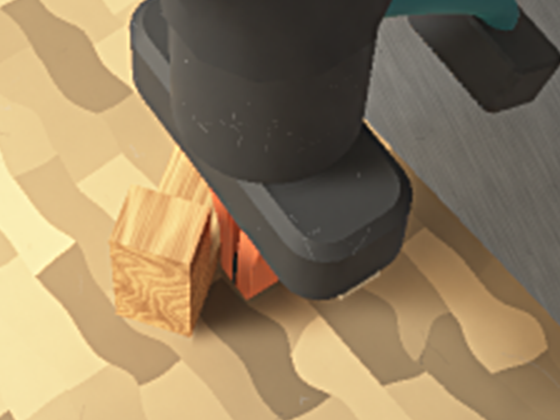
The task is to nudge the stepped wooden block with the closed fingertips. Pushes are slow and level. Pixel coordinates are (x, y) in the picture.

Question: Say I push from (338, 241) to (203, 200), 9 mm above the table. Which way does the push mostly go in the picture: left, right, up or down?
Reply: left

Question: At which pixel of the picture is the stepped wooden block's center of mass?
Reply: (175, 240)

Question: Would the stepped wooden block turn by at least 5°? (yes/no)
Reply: yes
